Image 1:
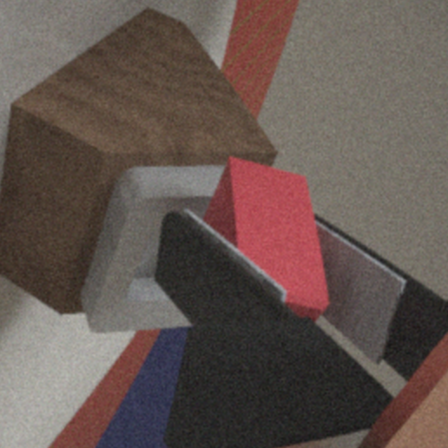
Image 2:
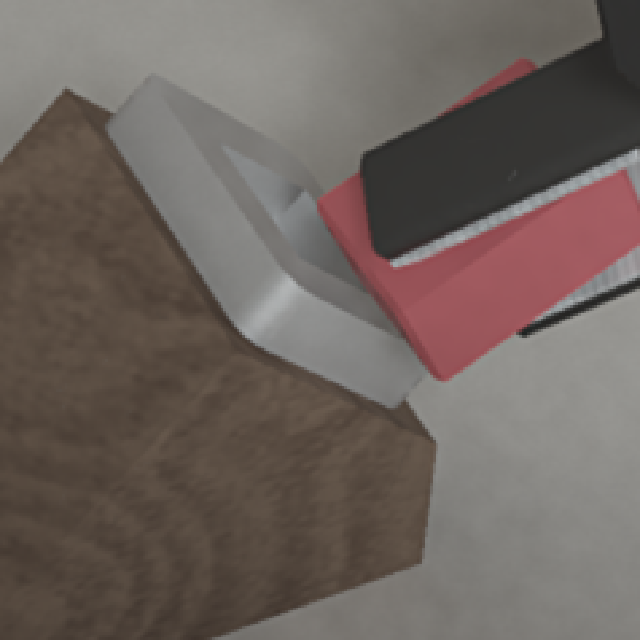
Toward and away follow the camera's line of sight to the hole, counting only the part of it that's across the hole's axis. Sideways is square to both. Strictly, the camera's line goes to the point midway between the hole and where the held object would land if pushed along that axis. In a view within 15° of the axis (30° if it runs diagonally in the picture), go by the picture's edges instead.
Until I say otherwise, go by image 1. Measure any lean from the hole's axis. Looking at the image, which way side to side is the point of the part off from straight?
Right
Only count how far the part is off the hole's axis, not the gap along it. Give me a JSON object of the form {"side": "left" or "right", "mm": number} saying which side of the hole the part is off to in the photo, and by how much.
{"side": "right", "mm": 15.0}
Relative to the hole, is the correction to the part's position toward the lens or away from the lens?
Away from the lens
